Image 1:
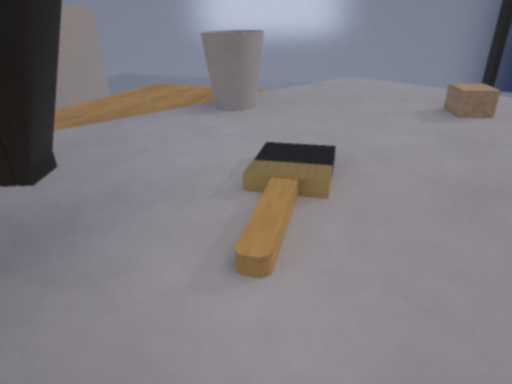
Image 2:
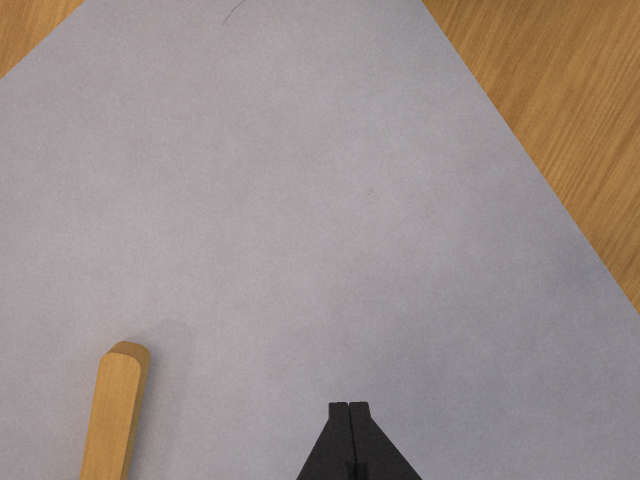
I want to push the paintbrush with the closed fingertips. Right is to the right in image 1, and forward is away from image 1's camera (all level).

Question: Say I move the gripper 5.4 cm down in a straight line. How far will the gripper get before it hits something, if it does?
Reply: About 4.8 cm
